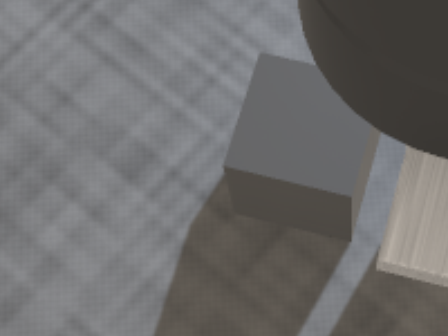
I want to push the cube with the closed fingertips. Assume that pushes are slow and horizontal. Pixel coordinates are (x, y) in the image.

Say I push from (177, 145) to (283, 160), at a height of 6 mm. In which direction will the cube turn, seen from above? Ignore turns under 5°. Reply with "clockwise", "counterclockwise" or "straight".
straight

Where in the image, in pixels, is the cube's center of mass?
(306, 149)

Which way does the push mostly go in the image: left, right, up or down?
right
